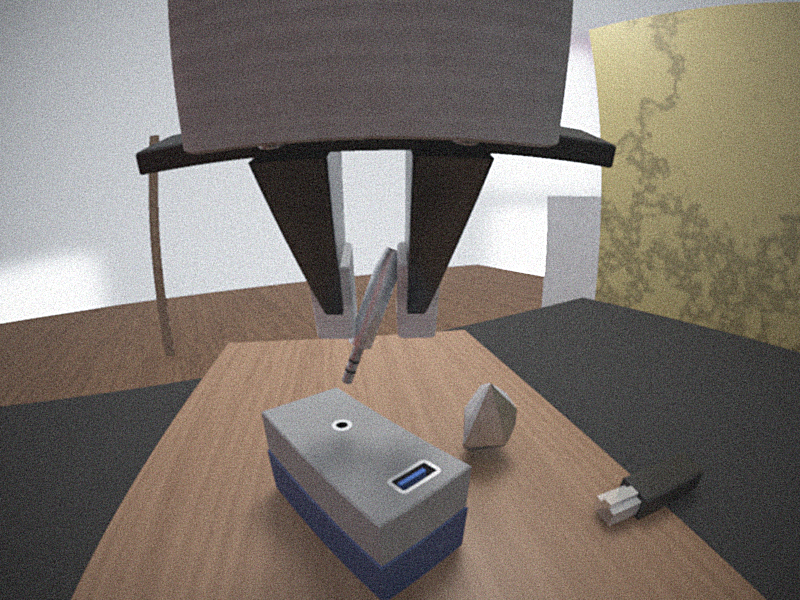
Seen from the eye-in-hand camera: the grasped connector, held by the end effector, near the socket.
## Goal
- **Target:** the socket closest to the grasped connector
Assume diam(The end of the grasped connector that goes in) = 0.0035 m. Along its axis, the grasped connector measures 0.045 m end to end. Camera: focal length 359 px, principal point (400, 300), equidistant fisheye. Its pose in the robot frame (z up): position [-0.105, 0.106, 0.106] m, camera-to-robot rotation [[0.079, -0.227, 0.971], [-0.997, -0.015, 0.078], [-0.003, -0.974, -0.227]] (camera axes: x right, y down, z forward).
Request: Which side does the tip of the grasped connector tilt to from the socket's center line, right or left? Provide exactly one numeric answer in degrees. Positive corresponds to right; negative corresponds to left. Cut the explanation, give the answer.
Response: -21

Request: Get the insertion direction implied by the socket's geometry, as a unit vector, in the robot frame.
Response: [0.00, 0.00, -1.00]

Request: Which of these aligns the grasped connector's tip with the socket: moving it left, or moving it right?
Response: left

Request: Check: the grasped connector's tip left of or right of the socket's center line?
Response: right

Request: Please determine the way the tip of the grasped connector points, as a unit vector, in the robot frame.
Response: [-0.05, 0.35, -0.94]
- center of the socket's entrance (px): (341, 425)
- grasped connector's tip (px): (346, 382)
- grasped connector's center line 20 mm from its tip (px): (366, 326)
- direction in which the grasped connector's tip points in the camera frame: [-0.35, 0.92, 0.19]
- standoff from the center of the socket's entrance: 16.3 mm
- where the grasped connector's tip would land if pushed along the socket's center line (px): (349, 425)
